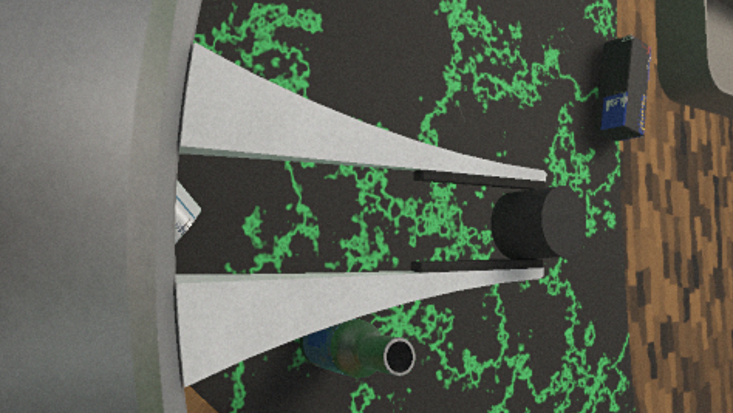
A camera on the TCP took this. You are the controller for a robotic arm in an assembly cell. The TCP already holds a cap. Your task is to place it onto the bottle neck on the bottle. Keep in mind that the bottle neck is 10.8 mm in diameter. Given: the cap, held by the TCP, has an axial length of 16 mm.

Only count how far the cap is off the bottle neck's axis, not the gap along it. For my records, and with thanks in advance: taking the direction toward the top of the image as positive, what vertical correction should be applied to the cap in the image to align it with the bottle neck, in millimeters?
-34.1 mm
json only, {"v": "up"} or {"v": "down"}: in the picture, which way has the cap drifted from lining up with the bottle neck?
{"v": "up"}
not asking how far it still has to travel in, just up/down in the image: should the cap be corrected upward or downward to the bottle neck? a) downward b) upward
a
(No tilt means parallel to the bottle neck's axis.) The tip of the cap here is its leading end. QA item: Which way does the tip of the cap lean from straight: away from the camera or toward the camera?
The tip leans 5° toward the camera.
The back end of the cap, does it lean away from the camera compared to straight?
Yes
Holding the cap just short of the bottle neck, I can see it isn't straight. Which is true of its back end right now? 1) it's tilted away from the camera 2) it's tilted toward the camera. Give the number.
1
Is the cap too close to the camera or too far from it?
Too far
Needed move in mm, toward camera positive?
7.6 mm
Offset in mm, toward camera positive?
-7.6 mm
